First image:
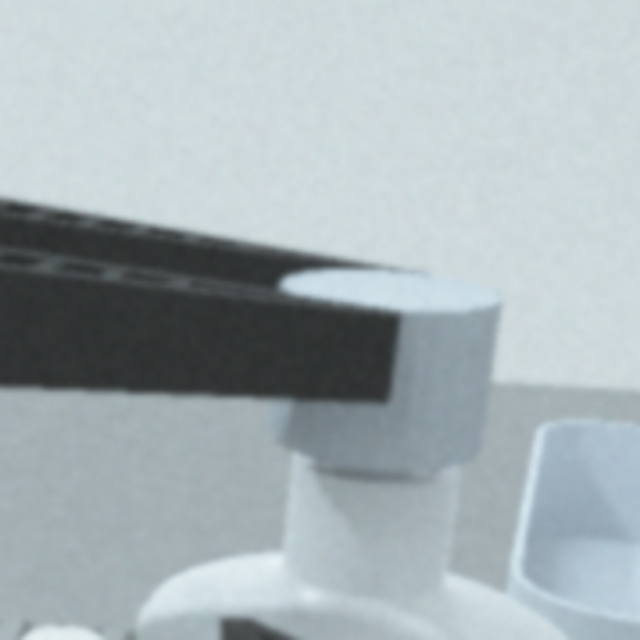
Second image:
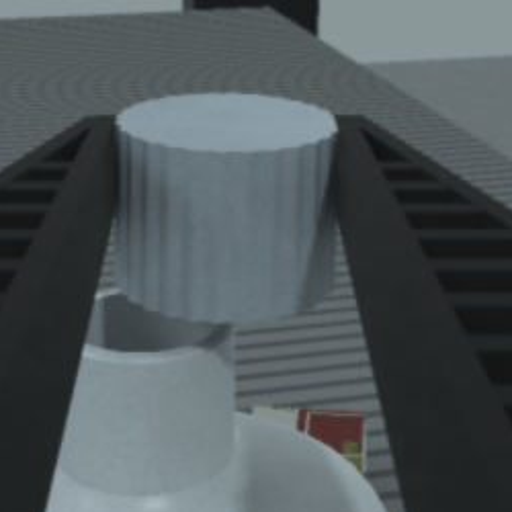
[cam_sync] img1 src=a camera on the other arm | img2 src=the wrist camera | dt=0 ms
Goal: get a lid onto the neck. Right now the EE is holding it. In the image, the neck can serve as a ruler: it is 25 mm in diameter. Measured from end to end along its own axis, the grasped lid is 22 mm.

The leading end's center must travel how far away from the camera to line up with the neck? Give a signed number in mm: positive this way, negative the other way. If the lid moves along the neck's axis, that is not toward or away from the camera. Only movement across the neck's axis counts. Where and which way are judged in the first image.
11.1
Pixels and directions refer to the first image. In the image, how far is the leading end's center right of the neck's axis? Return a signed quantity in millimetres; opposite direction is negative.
-0.8
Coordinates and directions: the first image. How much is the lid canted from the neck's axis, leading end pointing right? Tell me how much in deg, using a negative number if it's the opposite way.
0
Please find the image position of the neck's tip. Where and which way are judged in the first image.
x=376, y=457
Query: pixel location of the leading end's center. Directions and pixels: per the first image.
x=372, y=438
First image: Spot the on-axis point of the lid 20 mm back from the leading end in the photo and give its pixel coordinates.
x=388, y=304
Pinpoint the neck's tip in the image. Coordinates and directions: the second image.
x=143, y=320
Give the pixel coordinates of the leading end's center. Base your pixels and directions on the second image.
x=224, y=277
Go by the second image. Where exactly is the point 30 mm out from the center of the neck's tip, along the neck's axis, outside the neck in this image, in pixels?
x=141, y=107
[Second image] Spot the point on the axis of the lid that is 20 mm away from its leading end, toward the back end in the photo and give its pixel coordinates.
x=227, y=135
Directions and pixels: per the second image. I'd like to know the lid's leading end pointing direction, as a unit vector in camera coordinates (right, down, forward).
[-0.02, 0.99, 0.15]
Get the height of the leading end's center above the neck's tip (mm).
5.9 mm
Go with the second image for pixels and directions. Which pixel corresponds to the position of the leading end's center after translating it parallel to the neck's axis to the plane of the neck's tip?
x=224, y=318
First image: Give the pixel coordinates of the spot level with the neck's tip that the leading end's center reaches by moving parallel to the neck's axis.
x=368, y=477
